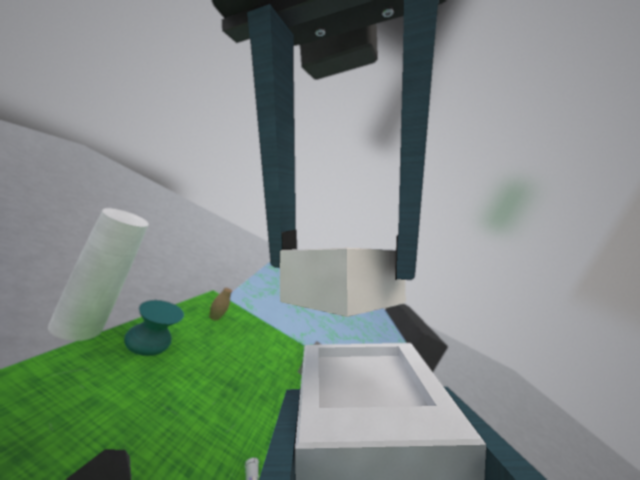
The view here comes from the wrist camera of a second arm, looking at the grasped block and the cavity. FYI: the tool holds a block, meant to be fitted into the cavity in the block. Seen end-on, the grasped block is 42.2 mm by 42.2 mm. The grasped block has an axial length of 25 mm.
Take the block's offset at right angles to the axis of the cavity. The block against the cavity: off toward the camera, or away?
toward the camera
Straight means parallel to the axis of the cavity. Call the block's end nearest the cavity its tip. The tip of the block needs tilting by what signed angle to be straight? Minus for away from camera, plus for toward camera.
-9°
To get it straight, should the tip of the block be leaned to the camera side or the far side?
Lean it 9° to the far side.
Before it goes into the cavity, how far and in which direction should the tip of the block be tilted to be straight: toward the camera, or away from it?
9° away from the camera
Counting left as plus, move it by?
-12 mm
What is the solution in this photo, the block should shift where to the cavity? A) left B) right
B
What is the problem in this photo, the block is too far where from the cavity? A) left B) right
A
